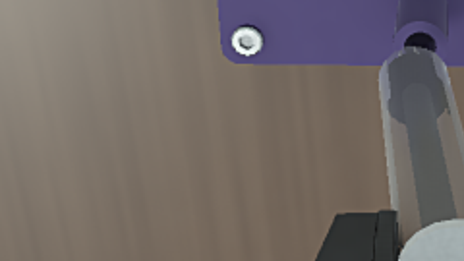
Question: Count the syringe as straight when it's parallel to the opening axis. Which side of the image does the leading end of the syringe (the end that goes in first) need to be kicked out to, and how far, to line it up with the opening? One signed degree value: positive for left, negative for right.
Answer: -6°
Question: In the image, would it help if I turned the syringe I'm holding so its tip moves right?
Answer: Yes
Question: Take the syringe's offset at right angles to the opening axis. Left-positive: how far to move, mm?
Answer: -1.8 mm
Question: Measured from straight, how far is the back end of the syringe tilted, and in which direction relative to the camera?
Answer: 3°, toward the camera
